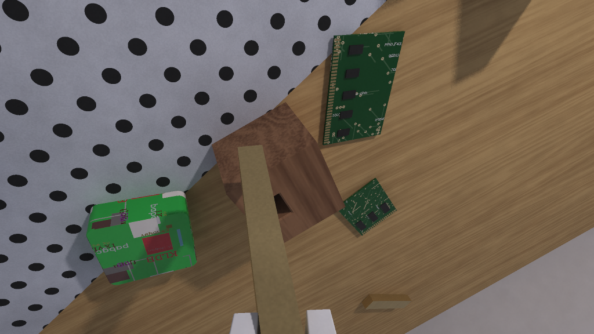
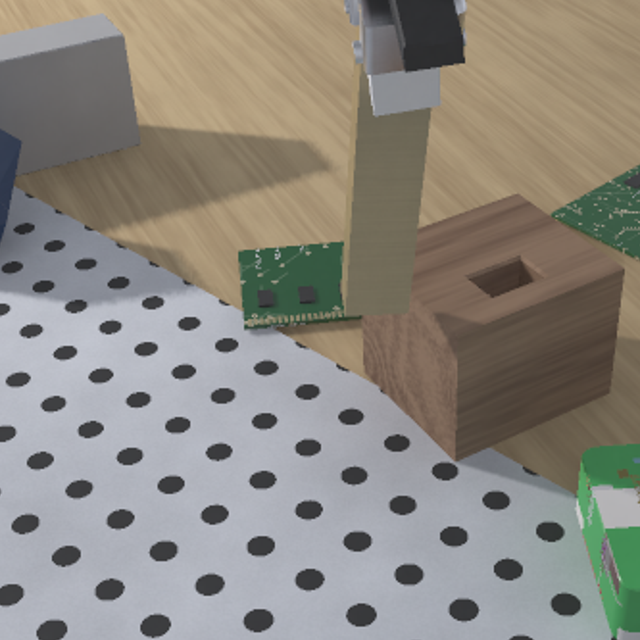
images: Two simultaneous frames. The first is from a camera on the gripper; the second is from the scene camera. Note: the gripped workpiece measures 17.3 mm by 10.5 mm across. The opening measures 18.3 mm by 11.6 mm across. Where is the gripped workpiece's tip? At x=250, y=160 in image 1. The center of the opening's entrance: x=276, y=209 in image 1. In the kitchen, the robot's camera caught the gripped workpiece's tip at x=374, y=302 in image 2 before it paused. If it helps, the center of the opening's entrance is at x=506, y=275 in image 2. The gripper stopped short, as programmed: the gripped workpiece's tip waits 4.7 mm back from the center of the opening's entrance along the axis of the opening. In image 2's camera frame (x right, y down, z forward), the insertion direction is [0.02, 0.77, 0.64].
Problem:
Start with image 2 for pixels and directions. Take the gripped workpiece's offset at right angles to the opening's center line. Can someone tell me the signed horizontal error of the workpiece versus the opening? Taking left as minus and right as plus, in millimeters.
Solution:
-37 mm
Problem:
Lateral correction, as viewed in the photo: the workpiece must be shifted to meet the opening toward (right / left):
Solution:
Right
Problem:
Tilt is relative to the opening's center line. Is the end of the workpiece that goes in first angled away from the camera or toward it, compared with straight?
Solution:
away
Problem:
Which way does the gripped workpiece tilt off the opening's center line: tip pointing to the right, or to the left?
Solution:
left
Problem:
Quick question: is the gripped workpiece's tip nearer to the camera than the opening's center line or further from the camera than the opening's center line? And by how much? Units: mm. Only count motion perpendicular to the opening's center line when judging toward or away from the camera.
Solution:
nearer, 20 mm
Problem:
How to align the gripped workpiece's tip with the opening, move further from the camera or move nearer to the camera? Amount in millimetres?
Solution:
further, 20 mm
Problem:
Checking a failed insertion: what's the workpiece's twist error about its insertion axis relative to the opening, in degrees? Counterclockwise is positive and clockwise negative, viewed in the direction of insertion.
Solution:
-24°
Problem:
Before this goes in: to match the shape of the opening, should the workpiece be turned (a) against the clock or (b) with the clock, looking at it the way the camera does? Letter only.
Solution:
a
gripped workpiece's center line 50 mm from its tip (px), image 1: x=266, y=257
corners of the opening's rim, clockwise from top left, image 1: x=260, y=205, x=279, y=194, x=291, y=212, x=274, y=223
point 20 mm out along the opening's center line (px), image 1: x=289, y=236
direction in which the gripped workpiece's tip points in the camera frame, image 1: [-0.22, -0.66, 0.72]
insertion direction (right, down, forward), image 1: [-0.36, -0.59, 0.72]
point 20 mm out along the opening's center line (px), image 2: x=509, y=215
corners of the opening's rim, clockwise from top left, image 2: x=468, y=276, x=520, y=257, x=544, y=275, x=492, y=295
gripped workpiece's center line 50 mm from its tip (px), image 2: x=387, y=152
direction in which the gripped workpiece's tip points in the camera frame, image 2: [-0.06, 0.68, 0.73]
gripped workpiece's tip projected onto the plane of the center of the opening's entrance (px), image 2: x=374, y=316
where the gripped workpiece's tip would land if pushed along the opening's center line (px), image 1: x=248, y=155
